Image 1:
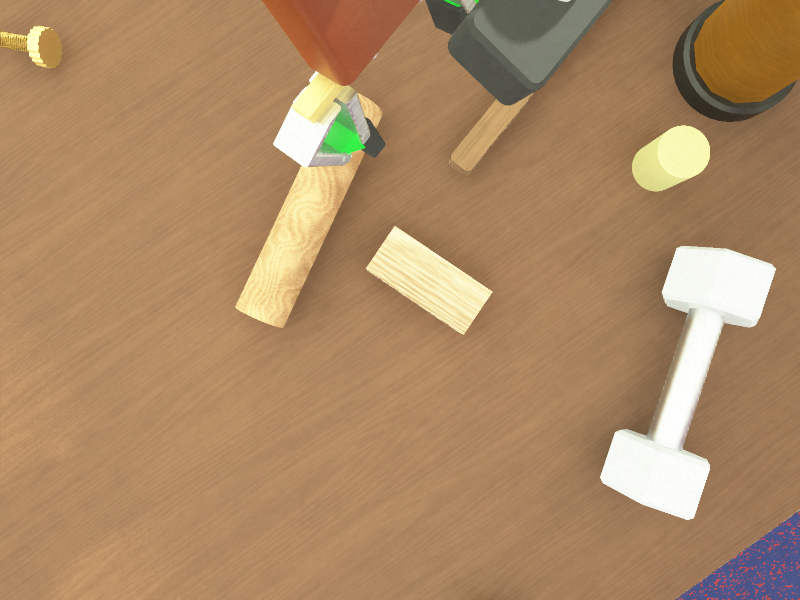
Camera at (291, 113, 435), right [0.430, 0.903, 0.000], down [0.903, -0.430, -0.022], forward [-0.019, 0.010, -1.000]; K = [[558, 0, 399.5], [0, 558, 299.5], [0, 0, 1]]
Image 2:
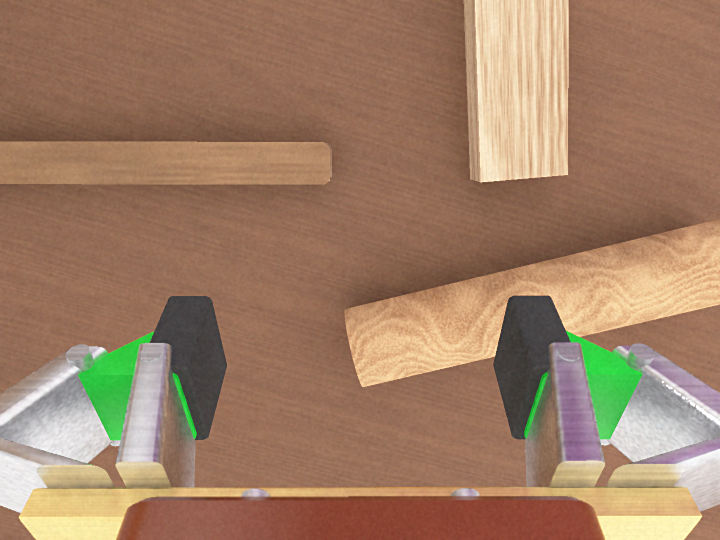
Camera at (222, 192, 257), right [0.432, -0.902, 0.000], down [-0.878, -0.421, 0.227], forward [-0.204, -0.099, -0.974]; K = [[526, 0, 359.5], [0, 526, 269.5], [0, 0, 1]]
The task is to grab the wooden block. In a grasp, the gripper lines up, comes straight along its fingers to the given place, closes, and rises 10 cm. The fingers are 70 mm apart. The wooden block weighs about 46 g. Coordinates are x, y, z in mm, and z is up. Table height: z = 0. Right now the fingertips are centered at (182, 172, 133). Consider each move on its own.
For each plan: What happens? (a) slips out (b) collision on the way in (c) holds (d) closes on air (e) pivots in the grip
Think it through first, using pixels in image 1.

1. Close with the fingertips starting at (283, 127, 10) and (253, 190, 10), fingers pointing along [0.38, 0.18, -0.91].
Open fingertips: (411, 294) and (469, 223)
Their height above the table: 10 mm
Way in: a finger hits the wooden block at (387, 283).
Answer: b

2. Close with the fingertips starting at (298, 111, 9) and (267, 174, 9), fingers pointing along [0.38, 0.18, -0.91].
Open fingertips: (401, 320) and (458, 249)
Their height above the table: 9 mm
Way in: clear.
The fingers overlap it by 21 mm from their tips.
Width at the pads: 40 mm
Once gripped, the pads press on it head-on.
Weight: about 46 g
Center of mass: (428, 281)
The pads can hold that.
Answer: c

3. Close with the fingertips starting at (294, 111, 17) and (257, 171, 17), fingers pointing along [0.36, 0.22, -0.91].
Open fingertips: (399, 316) and (450, 238)
Their height above the table: 17 mm
Way in: clear.
The fingers overlap it by 12 mm from their tips.
Width at the pads: 38 mm
Once gripped, the pads press on it head-on.
Weight: about 46 g
Center of mass: (428, 281)
The pads can hold that.
Answer: c

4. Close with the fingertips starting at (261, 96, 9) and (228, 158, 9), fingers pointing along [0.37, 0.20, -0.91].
Open fingertips: (363, 286) and (416, 211)
Their height above the table: 9 mm
Way in: clear.
The fingers overlap it by 15 mm from their tips.
Width at the pads: 38 mm
Once gripped, the pads press on it head-on.
Weight: about 46 g
Center of mass: (428, 281)
The pads can hold that.
Answer: c

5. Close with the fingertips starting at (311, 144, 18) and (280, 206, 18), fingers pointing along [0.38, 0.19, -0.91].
Open fingertips: (448, 318) and (506, 245)
Their height above the table: 18 mm
Way in: a finger hits the wooden block at (428, 310).
Answer: b
